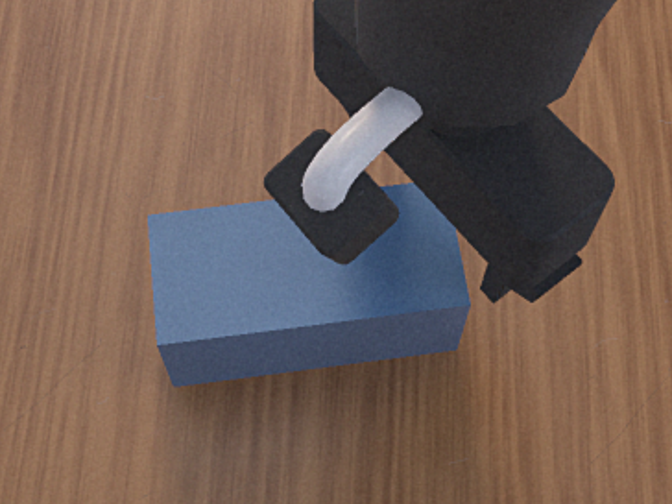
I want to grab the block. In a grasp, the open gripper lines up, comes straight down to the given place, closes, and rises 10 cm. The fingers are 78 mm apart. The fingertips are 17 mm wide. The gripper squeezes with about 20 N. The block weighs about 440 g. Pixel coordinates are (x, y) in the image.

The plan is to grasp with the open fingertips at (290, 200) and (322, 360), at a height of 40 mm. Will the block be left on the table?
No.
